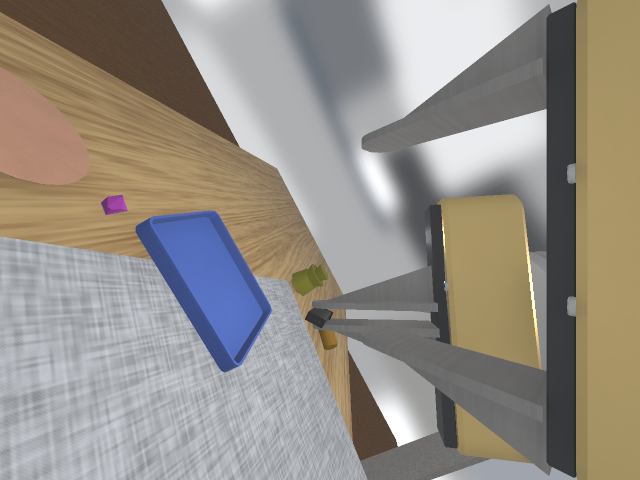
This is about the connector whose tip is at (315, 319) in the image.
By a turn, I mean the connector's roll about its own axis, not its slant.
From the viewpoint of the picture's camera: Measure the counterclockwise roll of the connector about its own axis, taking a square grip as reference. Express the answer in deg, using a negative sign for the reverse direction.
-26

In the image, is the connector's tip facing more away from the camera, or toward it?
toward

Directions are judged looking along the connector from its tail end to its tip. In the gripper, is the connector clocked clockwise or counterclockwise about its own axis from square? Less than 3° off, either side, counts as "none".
counterclockwise

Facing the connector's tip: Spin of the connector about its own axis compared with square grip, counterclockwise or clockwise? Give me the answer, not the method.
clockwise

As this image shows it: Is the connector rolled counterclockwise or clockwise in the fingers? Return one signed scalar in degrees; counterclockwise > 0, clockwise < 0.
-26
